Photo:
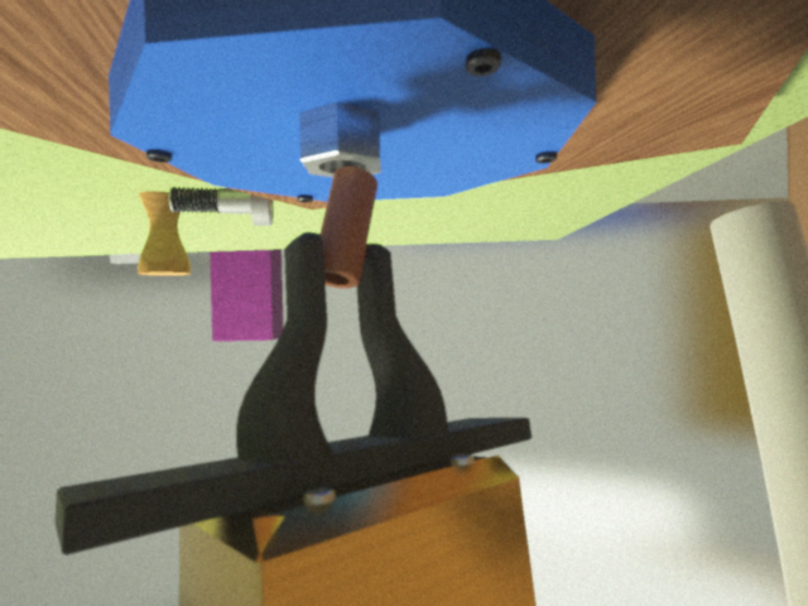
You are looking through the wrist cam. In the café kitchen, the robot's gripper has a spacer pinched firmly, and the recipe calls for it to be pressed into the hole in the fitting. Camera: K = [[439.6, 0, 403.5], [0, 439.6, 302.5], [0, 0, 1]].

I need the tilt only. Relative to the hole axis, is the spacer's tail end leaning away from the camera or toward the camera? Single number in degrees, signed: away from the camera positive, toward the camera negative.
-20
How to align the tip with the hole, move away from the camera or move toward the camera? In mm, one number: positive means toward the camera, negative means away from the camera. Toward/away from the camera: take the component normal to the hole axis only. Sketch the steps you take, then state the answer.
Tip at (355, 181), hole at (342, 167)
Gap along the axis ≈ 3.6 mm
Pushed straight in, it lands at (355, 167)
Its miss has a component of 0.7 px toward the camera
Scale that way ≈ 1.21 px/mm
Offset = 0.7 / 1.21 = 0.6 mm
Answer: -0.6
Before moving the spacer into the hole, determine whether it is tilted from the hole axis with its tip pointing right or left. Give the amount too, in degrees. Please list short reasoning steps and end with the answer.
Tip at (355, 181)
20 mm back along its center line: (340, 251)
If it were straight, that would be at (357, 260)
The difference has a component of 16.7 px left
At about 4.11 px/mm, that's 16.7 / 4.11 = 4.1 mm
Its tail end leans asin(4.1 / 20) = 12° that way, so its tip points right
Answer: 12° right
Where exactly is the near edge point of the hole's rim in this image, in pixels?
(342, 159)
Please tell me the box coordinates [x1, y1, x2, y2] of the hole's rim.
[318, 160, 366, 174]
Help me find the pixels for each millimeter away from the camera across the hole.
1.2
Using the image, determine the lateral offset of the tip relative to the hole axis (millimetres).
3.2
